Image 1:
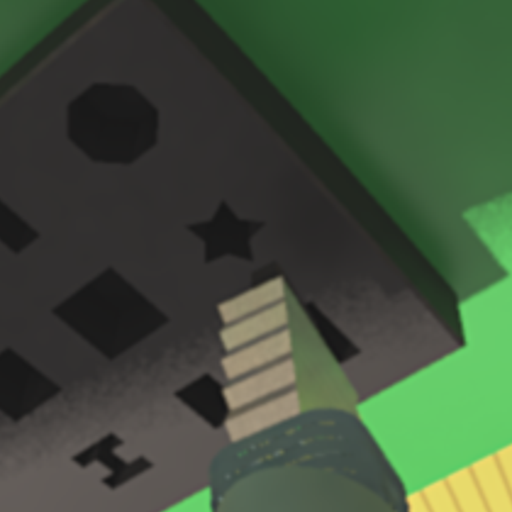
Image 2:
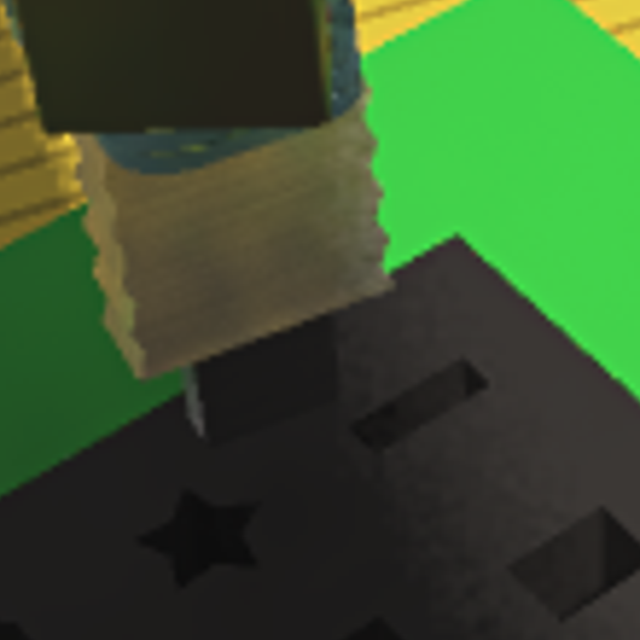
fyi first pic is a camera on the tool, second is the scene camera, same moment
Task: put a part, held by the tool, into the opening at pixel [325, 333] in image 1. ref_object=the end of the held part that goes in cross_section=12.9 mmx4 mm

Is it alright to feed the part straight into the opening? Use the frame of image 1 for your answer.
Not yet. Swing the part's back end 5° to the left, pivoting on its tip. Twist it 11° anticlockwise, as seen from its back end. Move the part 6.2 mm to the right and 13.1 mm away from the viewer. Then push it straight in.

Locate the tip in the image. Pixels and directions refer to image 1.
(284, 296)

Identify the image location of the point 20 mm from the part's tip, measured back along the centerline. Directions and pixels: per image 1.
(296, 388)

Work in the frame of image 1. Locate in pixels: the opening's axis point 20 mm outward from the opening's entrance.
(329, 424)

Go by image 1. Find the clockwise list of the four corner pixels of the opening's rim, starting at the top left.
(288, 314), (311, 300), (362, 352), (339, 364)

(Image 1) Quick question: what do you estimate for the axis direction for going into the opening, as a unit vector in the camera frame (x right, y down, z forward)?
[-0.02, -0.72, 0.70]

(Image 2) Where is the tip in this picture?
(267, 411)

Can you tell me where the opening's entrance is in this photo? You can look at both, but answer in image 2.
(419, 405)

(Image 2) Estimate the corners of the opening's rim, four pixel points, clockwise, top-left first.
(346, 427), (462, 357), (491, 384), (374, 455)

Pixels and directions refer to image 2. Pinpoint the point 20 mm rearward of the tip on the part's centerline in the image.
(240, 241)

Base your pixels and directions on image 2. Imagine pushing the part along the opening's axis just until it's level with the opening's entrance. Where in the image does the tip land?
(273, 462)

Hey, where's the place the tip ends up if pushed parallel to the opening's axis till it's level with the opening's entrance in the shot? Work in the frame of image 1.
(284, 267)

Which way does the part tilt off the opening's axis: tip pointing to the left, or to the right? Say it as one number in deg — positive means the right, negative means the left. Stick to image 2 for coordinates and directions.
1
